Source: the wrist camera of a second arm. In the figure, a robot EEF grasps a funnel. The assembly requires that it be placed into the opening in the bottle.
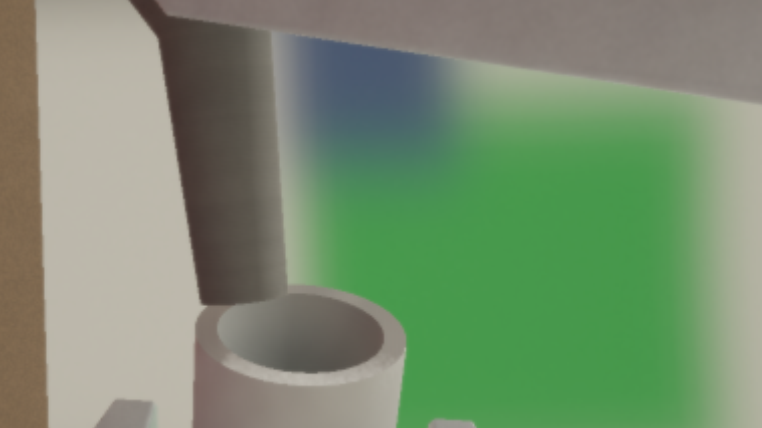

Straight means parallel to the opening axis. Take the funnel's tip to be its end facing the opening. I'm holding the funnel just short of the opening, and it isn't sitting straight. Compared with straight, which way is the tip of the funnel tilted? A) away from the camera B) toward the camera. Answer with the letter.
B
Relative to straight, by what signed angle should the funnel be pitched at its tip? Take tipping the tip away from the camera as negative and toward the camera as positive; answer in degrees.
-20°
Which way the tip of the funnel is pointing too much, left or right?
It points too much to the right.
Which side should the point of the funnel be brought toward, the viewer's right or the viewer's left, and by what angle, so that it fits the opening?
The viewer's left, 10°
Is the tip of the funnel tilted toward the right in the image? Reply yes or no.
yes
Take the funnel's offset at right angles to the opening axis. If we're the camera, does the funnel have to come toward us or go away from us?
away from us
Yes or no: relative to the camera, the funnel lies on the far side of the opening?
No
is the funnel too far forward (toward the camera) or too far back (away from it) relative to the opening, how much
too far forward, 3.1 mm
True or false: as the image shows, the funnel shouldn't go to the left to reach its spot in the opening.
True
